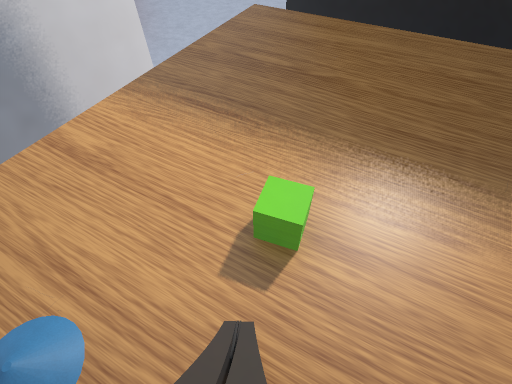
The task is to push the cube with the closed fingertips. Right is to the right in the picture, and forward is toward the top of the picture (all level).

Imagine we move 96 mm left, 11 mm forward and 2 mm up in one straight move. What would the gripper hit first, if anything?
Nothing
